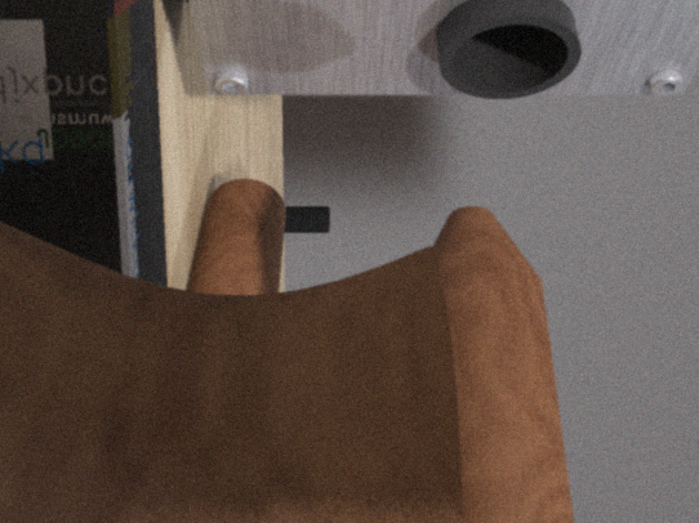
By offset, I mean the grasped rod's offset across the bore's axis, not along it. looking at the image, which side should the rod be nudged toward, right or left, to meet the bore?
right
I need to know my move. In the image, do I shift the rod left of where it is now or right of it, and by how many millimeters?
Right of it, 11.0 mm
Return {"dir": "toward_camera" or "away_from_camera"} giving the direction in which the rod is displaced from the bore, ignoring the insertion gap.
{"dir": "away_from_camera"}
